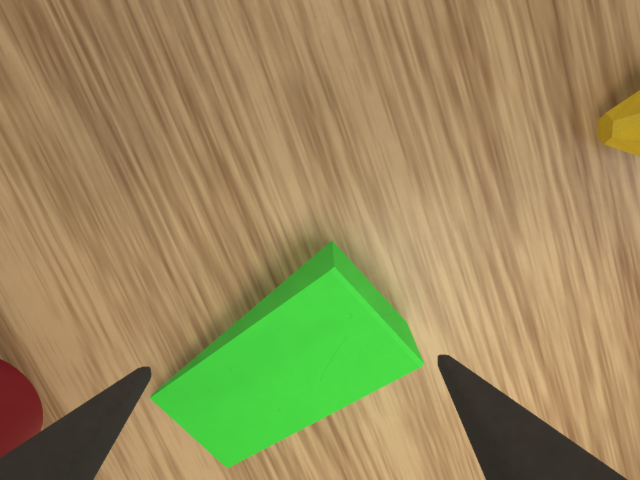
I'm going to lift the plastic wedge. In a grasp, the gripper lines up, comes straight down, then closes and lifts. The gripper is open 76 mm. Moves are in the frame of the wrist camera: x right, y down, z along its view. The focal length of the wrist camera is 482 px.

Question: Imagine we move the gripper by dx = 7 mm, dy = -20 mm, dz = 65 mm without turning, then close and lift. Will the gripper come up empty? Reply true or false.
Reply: true

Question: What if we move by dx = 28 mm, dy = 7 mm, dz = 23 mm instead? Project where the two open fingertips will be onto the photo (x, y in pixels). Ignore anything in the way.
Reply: (266, 374) and (508, 364)

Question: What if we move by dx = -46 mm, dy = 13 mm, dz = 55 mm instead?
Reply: (80, 365) and (280, 357)
